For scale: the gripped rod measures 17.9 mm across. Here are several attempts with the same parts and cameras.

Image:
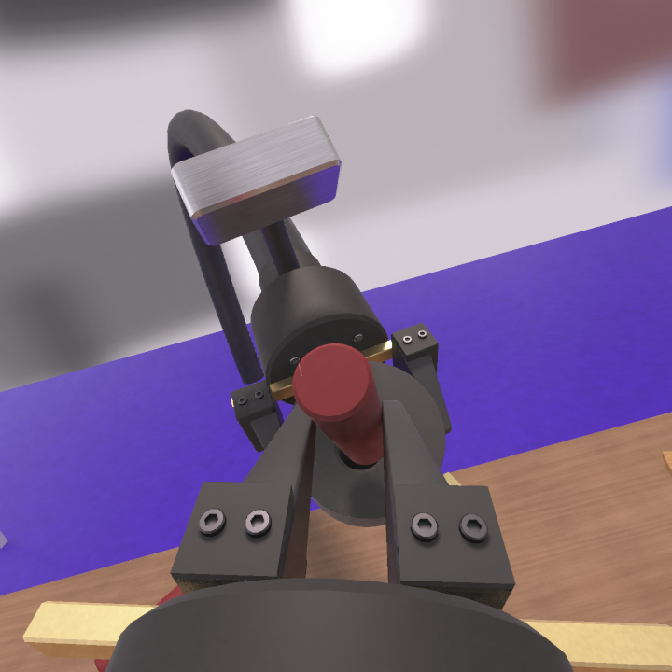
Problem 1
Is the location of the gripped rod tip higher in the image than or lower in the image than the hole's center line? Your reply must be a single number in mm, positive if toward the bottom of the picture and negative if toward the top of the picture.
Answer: 1.2
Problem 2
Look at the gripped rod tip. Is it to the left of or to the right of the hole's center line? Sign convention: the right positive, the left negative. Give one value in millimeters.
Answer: 2.2
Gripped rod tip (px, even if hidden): (365, 440)

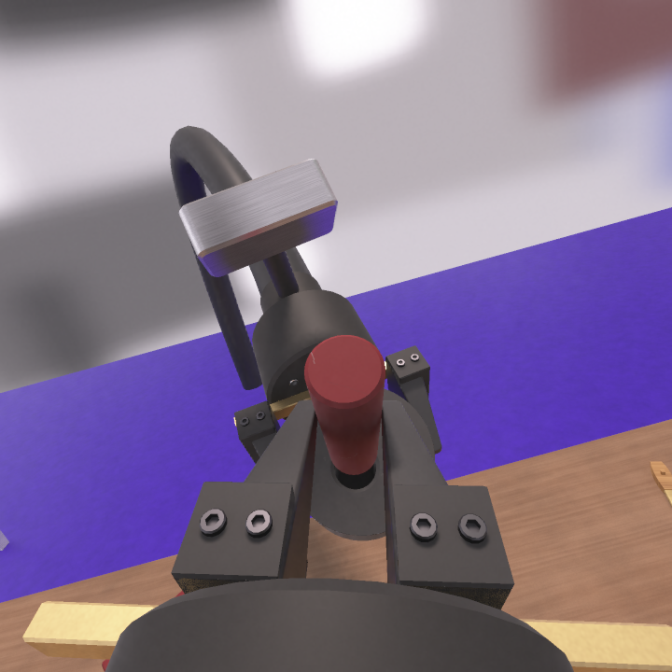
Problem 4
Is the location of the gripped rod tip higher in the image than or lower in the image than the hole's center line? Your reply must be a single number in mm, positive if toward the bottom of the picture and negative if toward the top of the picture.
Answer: 0.0
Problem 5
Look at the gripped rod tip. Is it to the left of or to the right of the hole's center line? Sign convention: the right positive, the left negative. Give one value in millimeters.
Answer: 0.0
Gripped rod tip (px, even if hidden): (353, 450)

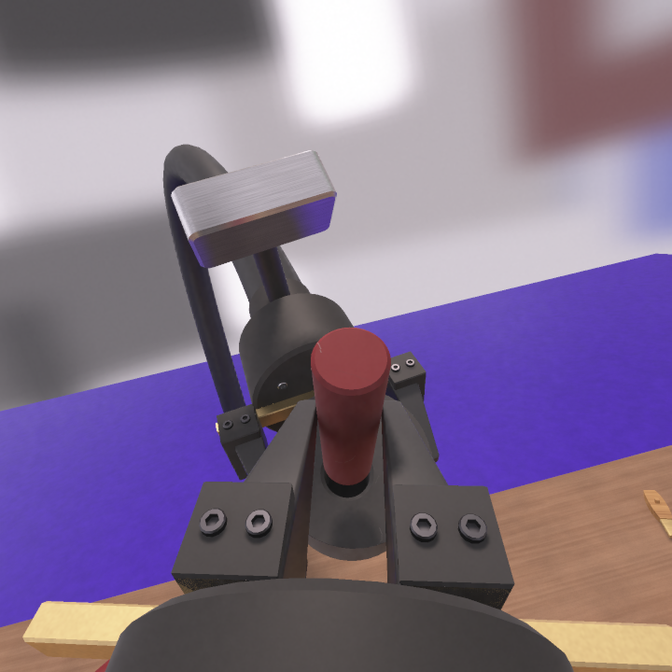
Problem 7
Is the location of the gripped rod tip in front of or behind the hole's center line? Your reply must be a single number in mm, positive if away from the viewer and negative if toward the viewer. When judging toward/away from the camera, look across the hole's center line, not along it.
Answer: 0.0
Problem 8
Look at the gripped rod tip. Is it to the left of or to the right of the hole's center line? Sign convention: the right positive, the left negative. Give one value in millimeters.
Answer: 0.0
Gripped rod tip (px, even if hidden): (347, 460)

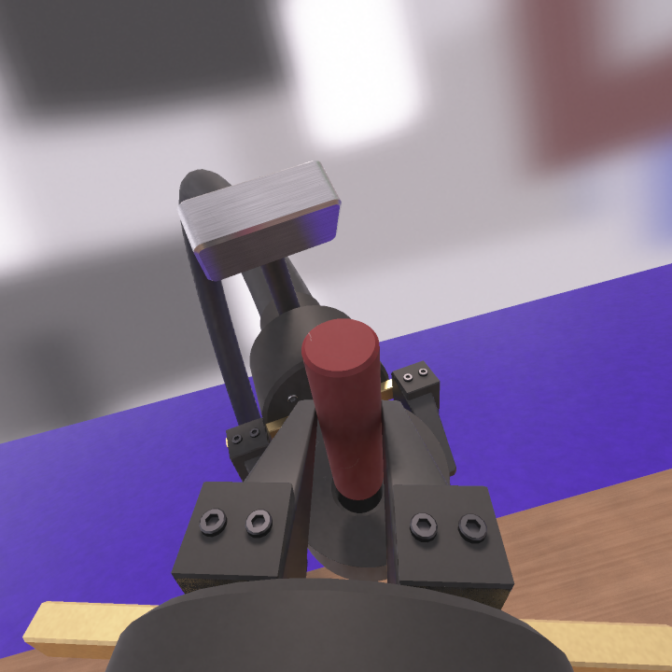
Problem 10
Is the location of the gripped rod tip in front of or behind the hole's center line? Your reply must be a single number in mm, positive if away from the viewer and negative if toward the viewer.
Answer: 0.1
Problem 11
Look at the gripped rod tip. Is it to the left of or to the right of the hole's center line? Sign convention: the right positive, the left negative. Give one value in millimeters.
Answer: 0.0
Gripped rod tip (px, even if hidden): (358, 475)

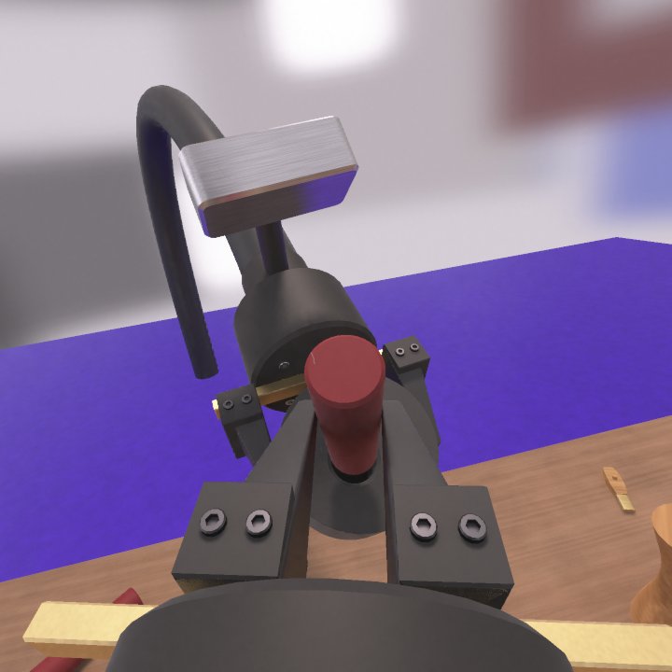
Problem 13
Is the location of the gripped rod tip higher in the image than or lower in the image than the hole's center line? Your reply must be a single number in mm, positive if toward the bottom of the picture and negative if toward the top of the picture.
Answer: -0.5
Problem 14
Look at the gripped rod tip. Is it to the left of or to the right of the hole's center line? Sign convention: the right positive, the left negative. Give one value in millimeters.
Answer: -1.7
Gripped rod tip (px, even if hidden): (353, 450)

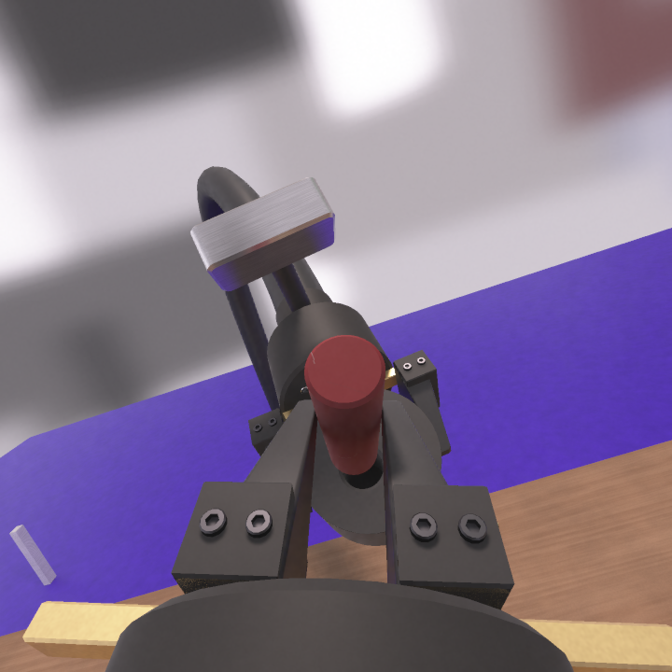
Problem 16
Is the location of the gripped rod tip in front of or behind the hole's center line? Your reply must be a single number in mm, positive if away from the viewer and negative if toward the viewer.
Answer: -2.6
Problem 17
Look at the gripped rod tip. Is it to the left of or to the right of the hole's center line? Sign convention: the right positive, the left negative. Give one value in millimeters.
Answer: -1.1
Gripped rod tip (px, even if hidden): (353, 450)

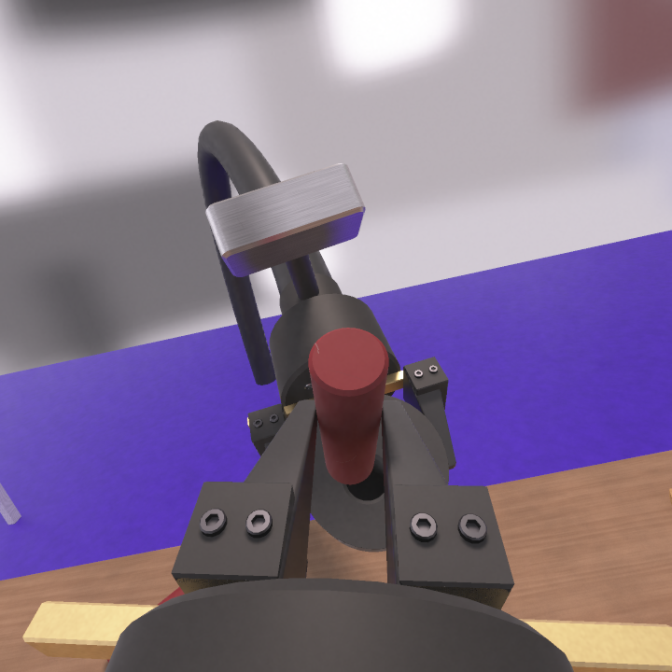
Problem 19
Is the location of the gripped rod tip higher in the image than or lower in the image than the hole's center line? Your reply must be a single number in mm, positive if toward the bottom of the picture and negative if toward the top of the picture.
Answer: -0.9
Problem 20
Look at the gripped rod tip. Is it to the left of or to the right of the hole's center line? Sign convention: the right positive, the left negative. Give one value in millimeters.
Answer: -6.3
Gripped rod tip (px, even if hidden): (349, 460)

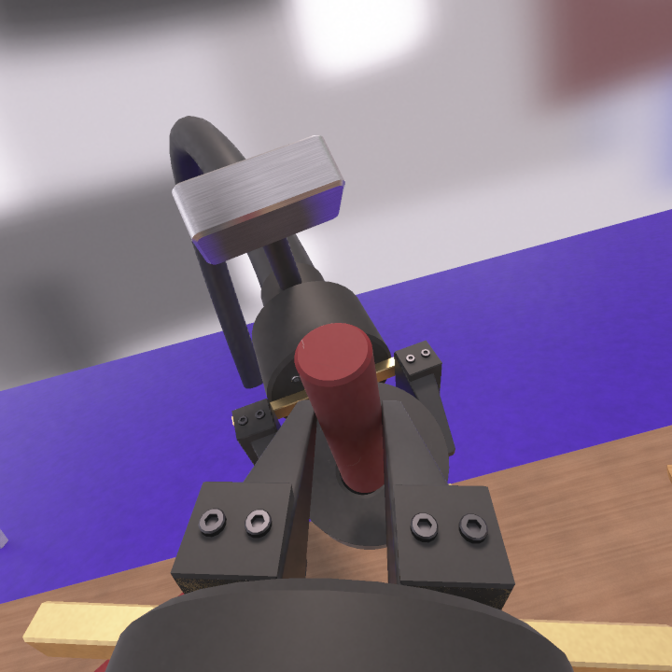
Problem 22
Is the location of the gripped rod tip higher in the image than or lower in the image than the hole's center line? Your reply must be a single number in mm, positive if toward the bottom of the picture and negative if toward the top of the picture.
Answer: 2.6
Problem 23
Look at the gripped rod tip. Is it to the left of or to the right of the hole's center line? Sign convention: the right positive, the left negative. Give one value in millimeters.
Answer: 1.2
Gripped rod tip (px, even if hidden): (365, 468)
